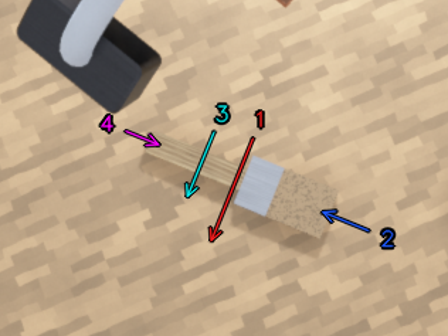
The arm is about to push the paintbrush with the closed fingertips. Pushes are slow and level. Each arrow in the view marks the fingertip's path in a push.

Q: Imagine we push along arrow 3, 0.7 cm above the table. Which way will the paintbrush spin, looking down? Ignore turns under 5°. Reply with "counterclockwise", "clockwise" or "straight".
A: counterclockwise
